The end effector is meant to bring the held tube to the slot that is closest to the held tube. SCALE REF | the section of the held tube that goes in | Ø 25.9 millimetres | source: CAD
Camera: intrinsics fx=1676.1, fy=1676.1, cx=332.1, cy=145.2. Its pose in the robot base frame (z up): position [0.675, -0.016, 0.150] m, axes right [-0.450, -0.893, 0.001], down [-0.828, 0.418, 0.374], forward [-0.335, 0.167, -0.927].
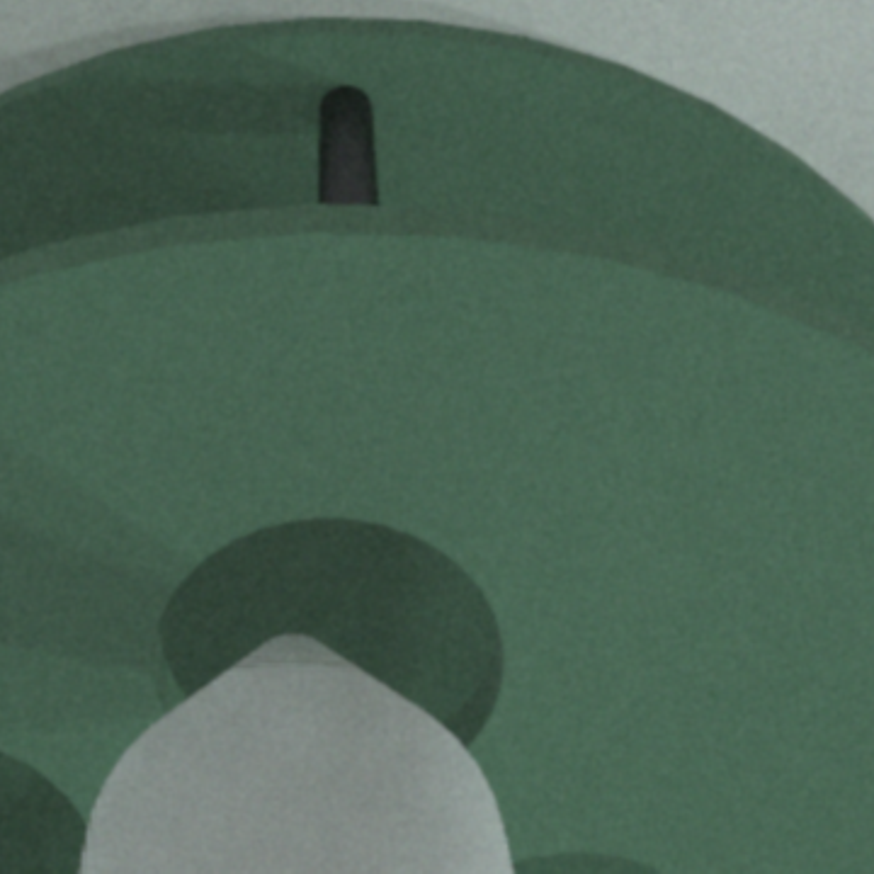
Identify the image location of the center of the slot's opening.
(328, 666)
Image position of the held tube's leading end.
(292, 674)
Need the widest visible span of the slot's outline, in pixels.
351 px
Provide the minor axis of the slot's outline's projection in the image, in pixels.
283 px
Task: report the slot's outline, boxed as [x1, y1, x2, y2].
[152, 518, 502, 802]
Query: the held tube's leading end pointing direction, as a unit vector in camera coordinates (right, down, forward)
[-0.03, -0.20, 0.98]
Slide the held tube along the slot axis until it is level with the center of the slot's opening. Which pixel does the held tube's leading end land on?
(292, 667)
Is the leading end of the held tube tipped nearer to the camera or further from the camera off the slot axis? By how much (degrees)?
further, 11 degrees
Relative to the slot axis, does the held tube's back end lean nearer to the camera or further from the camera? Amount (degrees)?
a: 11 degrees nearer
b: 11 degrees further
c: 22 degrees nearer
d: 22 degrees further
a
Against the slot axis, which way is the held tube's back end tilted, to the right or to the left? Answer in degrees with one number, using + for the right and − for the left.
2
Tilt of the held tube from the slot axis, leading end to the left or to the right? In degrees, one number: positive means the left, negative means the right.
2
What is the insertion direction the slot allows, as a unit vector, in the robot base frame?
[0.00, 0.00, -1.00]
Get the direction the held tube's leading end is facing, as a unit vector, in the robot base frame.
[-0.15, 0.11, -0.98]
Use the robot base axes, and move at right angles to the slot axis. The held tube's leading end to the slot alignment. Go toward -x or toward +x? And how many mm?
-x, 1.1 mm
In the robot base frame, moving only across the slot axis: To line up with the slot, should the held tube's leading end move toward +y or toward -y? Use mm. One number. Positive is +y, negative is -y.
-2.5
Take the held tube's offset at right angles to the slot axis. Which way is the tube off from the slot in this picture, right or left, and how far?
Left, 2.7 mm
